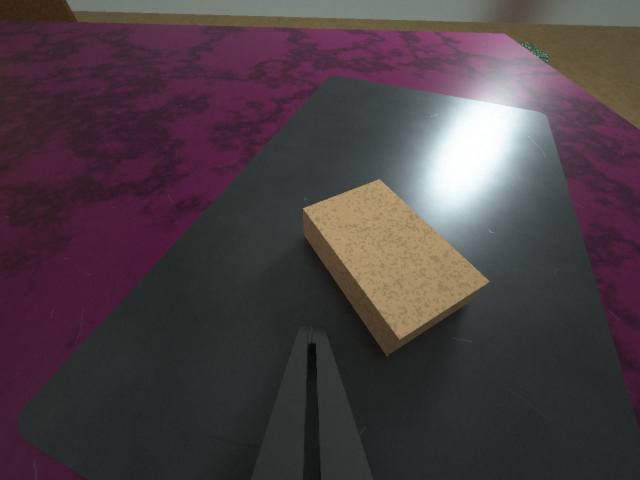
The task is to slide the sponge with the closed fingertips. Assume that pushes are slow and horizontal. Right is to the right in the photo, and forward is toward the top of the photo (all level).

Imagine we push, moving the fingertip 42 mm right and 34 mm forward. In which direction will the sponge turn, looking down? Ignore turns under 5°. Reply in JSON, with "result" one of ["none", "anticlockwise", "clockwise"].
{"result": "anticlockwise"}

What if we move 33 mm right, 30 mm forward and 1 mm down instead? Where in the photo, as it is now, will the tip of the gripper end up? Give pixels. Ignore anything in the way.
(363, 289)

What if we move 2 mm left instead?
(308, 333)

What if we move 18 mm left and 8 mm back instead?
(279, 347)

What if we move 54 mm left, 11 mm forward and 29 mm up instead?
(207, 292)
